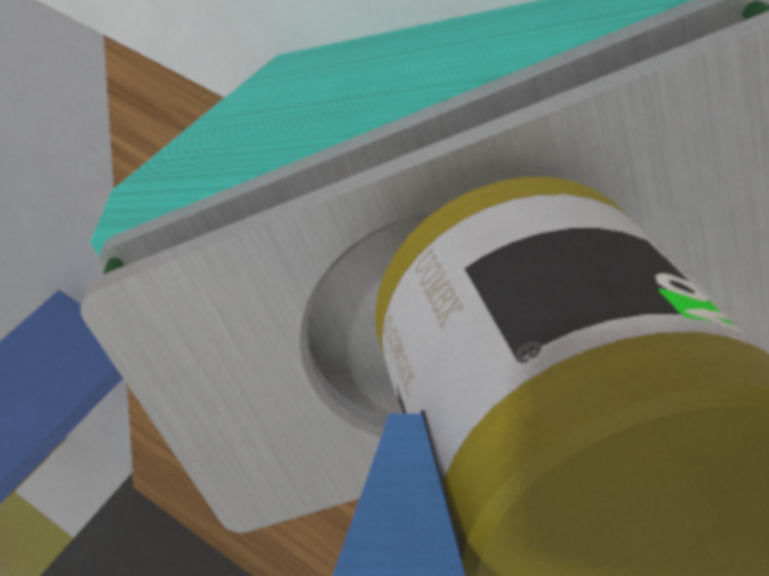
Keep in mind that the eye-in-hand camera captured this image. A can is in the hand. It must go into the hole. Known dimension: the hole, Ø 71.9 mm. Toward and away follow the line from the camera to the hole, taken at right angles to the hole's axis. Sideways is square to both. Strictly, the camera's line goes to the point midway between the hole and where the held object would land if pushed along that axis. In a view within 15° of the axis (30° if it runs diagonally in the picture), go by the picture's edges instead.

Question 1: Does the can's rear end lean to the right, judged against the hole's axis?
Yes
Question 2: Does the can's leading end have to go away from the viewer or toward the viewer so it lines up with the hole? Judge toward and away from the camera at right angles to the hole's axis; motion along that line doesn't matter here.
Away
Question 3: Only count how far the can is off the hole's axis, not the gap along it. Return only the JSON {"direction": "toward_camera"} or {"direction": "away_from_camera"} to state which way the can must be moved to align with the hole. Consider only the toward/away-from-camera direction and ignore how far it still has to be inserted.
{"direction": "away_from_camera"}
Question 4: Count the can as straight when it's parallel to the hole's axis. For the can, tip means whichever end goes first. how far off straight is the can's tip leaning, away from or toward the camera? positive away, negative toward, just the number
-1.9°
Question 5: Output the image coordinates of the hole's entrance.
[442, 337]
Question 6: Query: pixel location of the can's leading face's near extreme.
[470, 195]
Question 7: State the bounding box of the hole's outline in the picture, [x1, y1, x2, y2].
[307, 216, 579, 439]
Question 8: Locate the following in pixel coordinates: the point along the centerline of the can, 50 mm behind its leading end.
[592, 437]
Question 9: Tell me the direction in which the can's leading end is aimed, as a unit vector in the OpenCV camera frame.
[-0.08, -0.54, 0.84]
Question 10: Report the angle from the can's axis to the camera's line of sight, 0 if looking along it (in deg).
38.0 degrees
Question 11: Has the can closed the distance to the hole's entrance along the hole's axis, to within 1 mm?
No
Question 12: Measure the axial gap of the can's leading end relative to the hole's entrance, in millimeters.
10.3 mm
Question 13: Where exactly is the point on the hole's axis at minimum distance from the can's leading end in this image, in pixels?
[449, 361]
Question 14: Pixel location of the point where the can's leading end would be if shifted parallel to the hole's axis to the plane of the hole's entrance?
[496, 276]
